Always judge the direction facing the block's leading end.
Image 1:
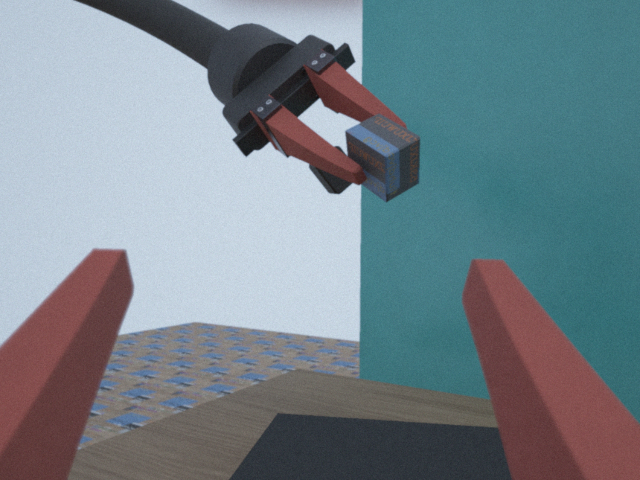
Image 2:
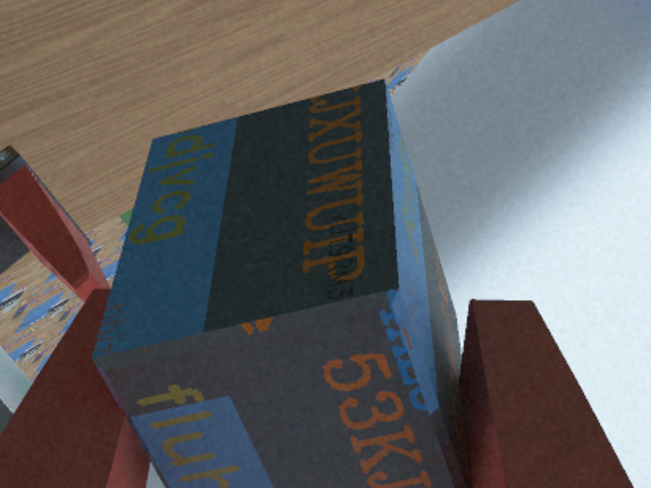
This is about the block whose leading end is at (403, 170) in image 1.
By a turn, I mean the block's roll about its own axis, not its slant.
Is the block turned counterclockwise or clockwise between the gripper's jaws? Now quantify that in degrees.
18.5 degrees clockwise
